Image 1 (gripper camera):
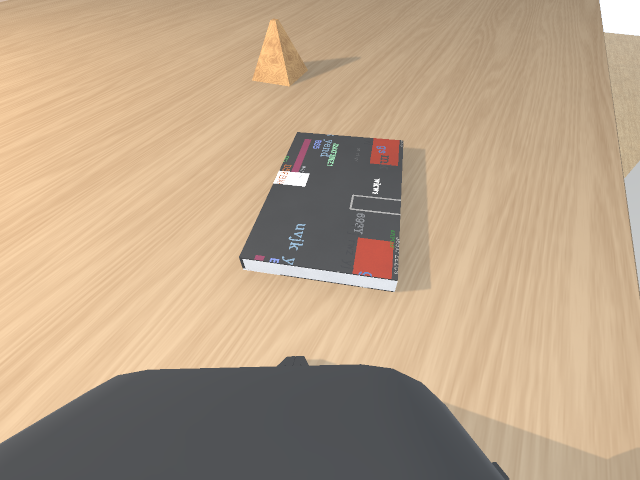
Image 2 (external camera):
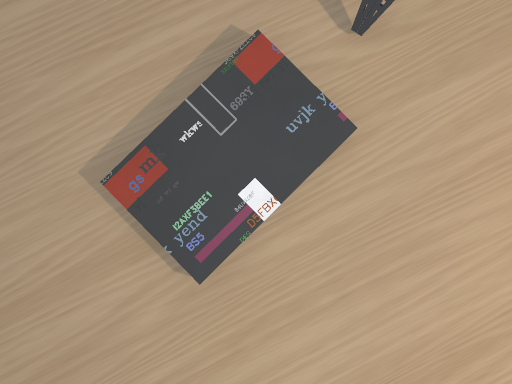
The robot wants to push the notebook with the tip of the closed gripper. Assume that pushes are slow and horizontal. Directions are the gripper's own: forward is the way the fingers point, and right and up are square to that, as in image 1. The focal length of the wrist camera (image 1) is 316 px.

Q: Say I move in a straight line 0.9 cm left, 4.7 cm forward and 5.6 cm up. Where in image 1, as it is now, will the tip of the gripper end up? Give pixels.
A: [285, 247]

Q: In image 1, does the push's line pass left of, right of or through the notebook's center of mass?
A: Left of it

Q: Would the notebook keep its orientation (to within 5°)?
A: No.
